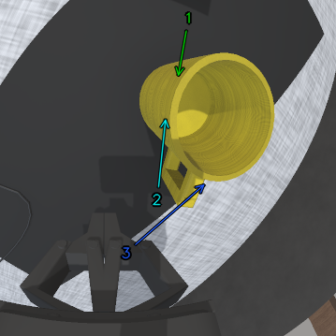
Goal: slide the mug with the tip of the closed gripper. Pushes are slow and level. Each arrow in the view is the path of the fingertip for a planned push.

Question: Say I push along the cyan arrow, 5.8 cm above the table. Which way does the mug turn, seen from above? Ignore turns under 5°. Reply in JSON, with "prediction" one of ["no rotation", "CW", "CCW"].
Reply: {"prediction": "CW"}
